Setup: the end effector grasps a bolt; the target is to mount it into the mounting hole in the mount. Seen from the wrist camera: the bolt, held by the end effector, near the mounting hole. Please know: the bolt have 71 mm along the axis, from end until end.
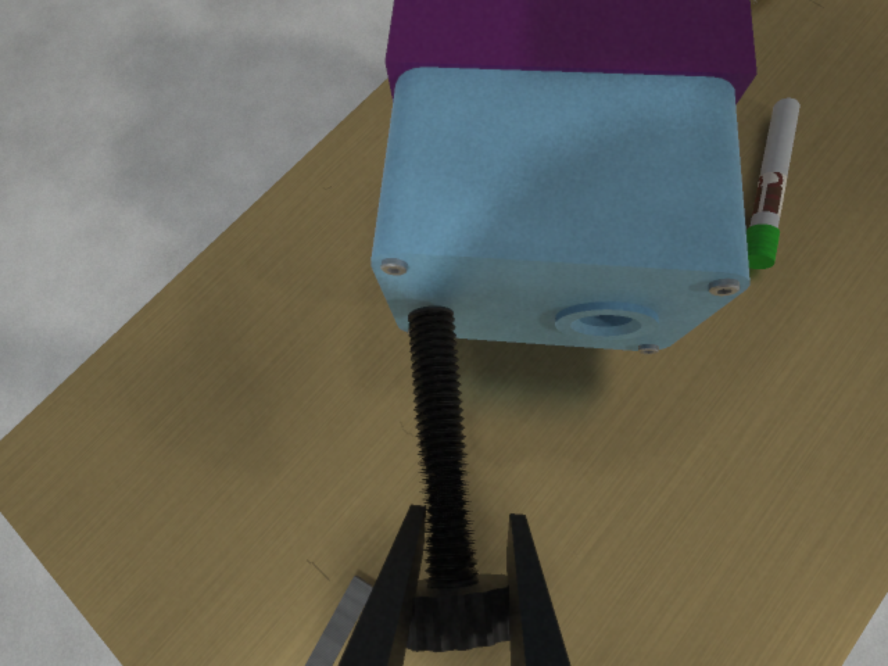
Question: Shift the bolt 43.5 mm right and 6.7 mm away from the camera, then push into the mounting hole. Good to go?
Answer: Not yet. Tilt the bolt's rear end 10° left, pivoting on its tip. Then make that move, and push it straight in.
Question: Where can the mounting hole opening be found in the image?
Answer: (605,326)
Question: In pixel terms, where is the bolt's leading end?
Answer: (430,313)
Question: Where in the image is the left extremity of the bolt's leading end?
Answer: (408,316)
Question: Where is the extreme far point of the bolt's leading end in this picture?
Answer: (433,320)
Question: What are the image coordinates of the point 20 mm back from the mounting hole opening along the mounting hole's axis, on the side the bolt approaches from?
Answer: (605,405)
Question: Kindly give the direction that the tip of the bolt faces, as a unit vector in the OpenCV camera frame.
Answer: [-0.09, -0.95, 0.30]
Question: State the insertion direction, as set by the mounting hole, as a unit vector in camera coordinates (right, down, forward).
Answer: [0.09, -0.95, 0.28]
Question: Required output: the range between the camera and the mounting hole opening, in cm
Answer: 13.9 cm
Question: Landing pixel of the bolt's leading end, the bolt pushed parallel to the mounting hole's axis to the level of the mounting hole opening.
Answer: (431,309)
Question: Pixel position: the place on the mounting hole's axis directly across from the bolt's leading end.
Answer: (605,330)
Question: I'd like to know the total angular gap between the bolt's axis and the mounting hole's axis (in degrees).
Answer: 10
